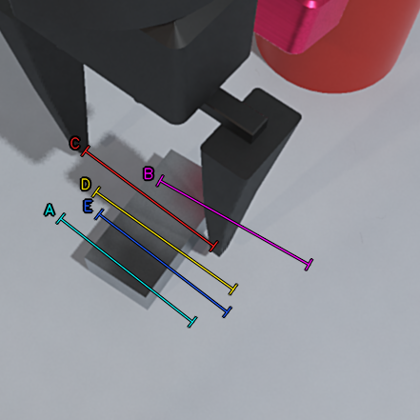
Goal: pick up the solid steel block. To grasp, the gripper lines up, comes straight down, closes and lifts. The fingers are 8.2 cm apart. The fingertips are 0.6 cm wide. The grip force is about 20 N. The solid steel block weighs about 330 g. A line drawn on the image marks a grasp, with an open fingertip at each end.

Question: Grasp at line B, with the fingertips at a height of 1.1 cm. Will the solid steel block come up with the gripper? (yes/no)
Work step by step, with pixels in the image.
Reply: Open fingertips: (159, 180) and (308, 264)
Way in: a finger hits the solid steel block at (161, 170).
Answer: no
